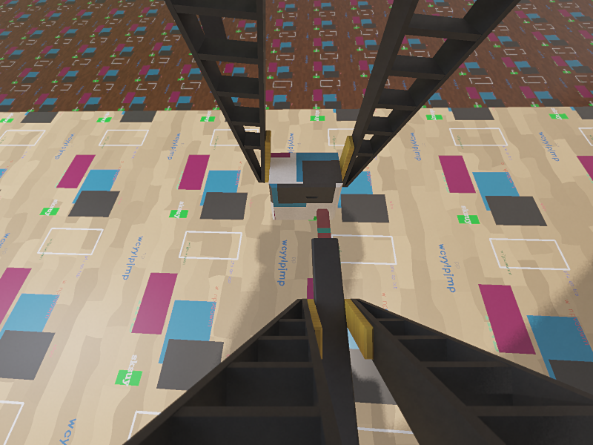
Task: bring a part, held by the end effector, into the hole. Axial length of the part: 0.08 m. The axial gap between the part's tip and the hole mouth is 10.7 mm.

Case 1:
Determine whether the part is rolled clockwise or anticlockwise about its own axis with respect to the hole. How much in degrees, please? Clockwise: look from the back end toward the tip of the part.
Unclear from this view: probably between 12.0° clockwise and 21.0° anticlockwise. I'd look again from closer, or from another side.
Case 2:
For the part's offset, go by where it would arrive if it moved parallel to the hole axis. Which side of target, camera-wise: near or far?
Near.
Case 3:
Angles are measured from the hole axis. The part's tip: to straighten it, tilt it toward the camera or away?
Away, by 4.4°.
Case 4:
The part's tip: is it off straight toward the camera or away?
Toward, by 4.4°.
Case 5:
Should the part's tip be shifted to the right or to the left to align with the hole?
left
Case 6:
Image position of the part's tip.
(322, 209)
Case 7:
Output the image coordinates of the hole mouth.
(312, 197)
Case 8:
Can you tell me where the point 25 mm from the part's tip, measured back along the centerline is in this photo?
(326, 268)
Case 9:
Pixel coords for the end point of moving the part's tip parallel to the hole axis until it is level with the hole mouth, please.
(320, 189)
